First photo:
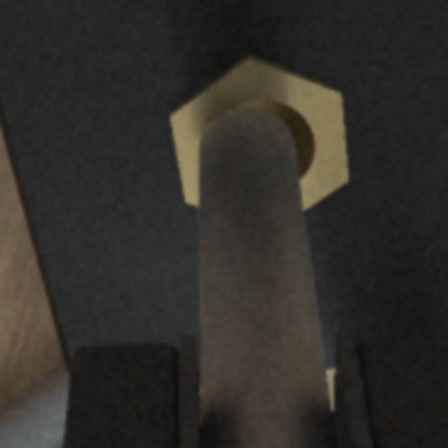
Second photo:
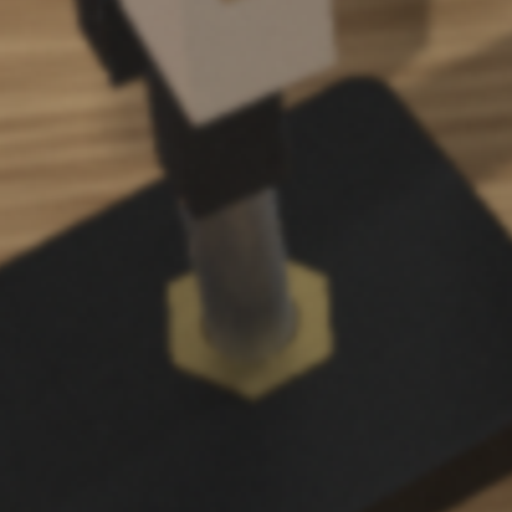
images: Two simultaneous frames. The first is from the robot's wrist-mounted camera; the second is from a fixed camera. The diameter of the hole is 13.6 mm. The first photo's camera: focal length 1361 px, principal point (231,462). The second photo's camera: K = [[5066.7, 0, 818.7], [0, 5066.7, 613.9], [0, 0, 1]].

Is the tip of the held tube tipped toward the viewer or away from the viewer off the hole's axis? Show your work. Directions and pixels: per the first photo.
If it were straight, the held tube would be seen about 29° from end-on
It's seen about 25° from end-on
Its tail end leans 29 - 25 = 4° toward the viewer, so its tip points away from the viewer
Answer: away
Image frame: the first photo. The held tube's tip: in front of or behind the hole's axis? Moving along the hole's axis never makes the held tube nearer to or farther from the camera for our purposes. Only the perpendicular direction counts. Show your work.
The first photo: tip at (246,153), hole at (261,149)
The second photo: tip at (250,323), hole at (249,319)
Let g be the gap along the axis, d the offset away from the first photo's camera, and s the offset to the right in the first photo
s ≈ -1.9 mm
In the first photo it looks 0.3 mm out along the axis: 0.49 g + 0.87 d + 0.01 s = 0.3
In the second photo it looks 0.1 mm across the axis (right is positive): 0.89 d - 0.45 s = 0.1
Solving: g = 2.2 mm, d = -0.8 mm
Answer: in front
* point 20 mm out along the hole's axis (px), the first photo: (268,235)
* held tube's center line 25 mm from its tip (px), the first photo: (254,252)
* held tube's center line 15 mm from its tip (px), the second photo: (239,266)
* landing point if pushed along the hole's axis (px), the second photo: (251,332)
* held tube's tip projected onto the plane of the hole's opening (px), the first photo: (246,144)
